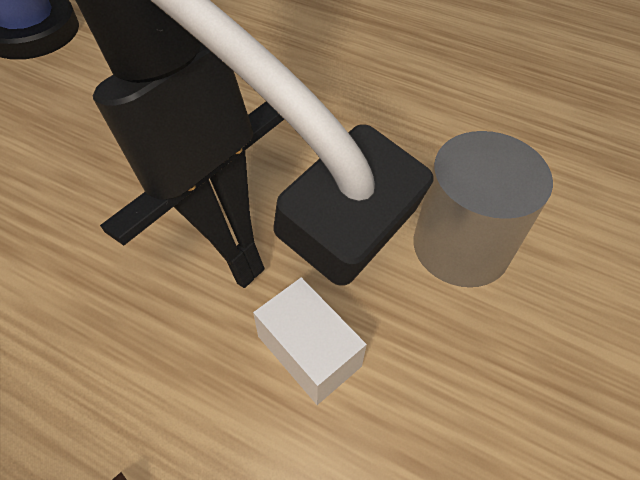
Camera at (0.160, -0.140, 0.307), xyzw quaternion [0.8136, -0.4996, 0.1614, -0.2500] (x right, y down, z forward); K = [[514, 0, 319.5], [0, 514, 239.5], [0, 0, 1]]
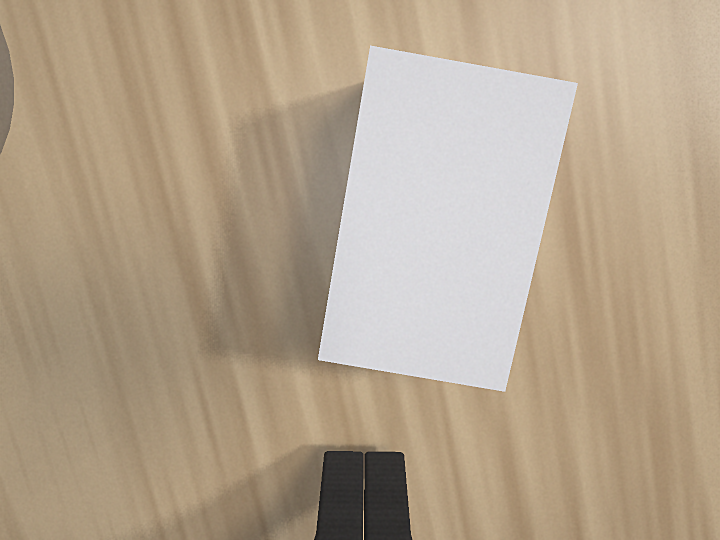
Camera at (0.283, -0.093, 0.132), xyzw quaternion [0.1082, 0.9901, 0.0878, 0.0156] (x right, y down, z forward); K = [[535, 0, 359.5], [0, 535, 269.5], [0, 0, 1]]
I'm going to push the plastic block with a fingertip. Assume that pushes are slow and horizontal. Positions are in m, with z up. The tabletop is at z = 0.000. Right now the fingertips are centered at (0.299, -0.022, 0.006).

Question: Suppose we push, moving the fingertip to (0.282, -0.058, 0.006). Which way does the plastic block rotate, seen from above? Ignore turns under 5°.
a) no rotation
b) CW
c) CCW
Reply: a

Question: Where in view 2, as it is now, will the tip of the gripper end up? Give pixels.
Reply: (401, 315)
